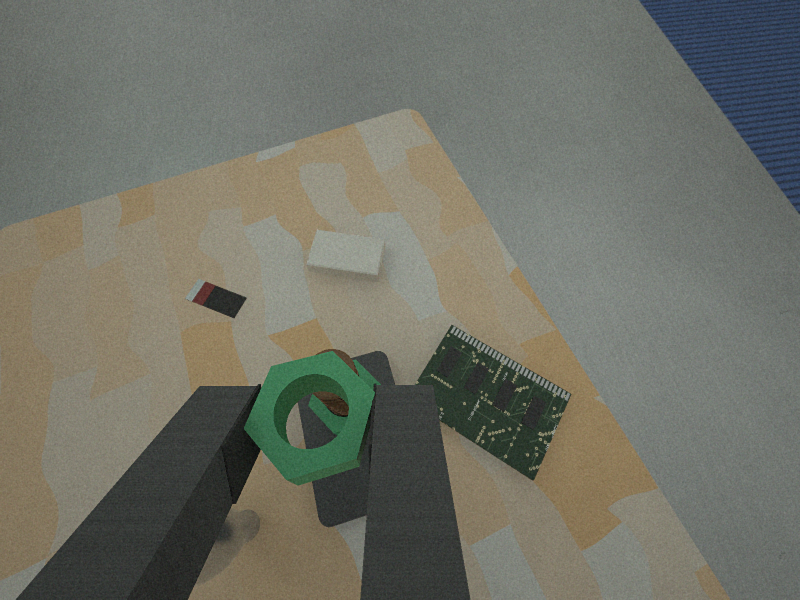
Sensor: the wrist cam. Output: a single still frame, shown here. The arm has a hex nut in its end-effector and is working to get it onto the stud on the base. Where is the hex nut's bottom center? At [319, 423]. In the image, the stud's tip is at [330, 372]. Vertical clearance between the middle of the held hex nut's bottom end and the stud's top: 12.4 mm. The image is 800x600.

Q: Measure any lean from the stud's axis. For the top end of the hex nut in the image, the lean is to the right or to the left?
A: right
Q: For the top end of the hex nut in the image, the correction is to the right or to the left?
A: left
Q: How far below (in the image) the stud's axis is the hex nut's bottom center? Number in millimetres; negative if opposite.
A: +16.0
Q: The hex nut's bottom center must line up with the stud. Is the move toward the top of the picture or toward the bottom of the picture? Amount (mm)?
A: up, 16.0 mm
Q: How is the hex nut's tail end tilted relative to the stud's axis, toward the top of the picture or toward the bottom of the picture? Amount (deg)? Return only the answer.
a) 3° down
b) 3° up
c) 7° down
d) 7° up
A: d
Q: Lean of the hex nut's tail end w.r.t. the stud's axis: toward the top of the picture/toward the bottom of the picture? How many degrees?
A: up, 7°
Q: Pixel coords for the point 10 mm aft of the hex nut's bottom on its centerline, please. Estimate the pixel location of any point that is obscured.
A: [313, 413]
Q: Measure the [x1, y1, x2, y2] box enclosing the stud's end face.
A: [306, 350, 353, 396]
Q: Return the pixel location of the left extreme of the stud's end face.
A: [306, 372]
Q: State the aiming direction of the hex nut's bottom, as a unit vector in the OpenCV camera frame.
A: [-0.05, 0.51, 0.86]
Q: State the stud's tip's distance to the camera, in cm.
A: 11.8 cm
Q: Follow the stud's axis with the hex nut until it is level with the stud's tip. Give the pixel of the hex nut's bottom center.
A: [327, 428]
